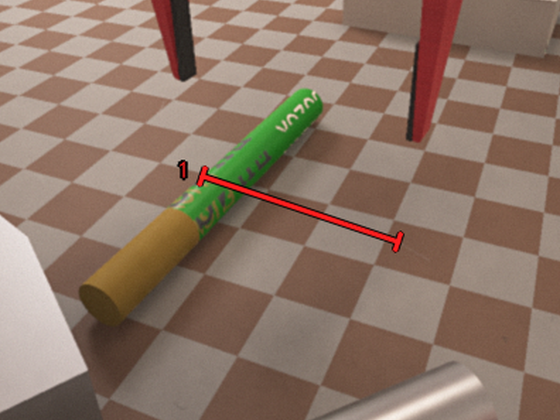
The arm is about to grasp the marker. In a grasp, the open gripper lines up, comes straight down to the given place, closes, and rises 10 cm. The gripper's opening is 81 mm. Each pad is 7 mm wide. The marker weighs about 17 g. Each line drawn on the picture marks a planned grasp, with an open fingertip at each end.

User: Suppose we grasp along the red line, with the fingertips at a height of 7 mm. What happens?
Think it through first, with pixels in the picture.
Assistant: Open fingertips: [202, 176] and [398, 241]
Way in: clear.
The fingers overlap it by 9 mm from their tips.
Width at the pads: 15 mm
Once gripped, the pads press on it head-on.
Weight: about 17 g
Center of mass: [226, 182], 0 mm horizontally from the middle of where it's gripped
The pads can hold that.
Answer: It's held firmly, and lifts cleanly.
